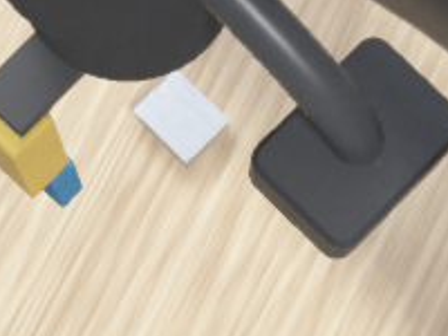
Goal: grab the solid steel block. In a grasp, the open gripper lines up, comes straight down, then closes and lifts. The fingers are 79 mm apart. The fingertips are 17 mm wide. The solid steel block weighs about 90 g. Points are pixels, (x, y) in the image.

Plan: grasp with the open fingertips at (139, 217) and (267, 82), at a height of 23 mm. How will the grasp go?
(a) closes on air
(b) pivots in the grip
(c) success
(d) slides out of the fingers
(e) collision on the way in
a
